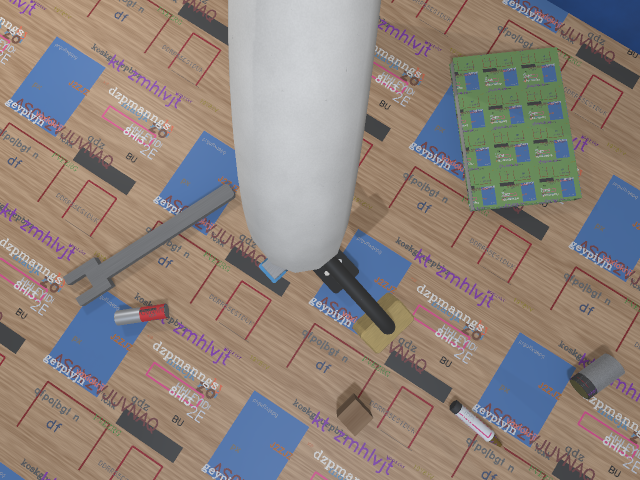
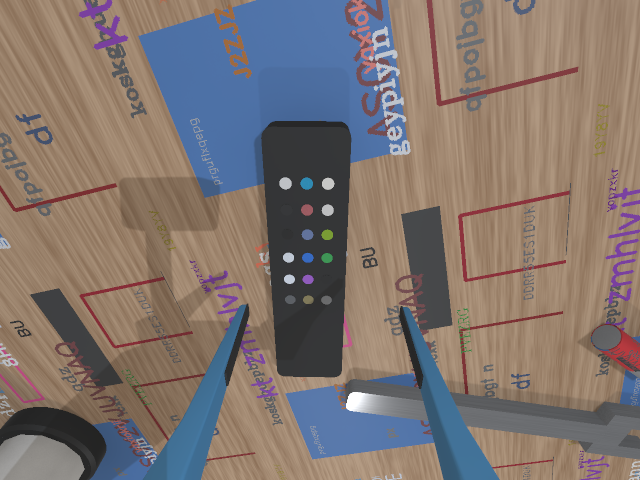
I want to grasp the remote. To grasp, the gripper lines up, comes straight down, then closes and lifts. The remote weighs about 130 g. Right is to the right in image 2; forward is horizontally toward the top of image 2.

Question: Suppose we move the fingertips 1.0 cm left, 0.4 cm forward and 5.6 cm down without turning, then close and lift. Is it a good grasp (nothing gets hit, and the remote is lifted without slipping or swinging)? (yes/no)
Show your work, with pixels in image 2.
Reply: Open fingertips: (249, 243) and (365, 244)
Their height above the table: 2.8 cm
Way in: clear.
Between the pads: nothing. They close 0.8 cm short of it.
Answer: no
